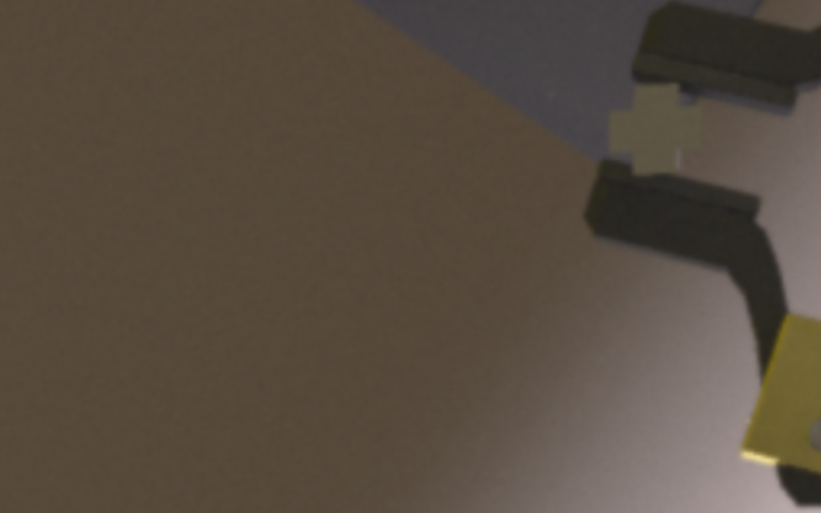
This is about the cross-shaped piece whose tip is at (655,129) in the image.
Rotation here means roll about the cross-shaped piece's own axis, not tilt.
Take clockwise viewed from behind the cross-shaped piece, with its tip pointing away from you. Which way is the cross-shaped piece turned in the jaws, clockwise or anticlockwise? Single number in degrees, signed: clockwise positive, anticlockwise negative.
17
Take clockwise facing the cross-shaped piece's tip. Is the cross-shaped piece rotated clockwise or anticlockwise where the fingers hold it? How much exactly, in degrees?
17° anticlockwise
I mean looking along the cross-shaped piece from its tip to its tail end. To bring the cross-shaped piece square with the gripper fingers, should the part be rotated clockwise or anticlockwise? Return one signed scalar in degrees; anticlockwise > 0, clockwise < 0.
-17
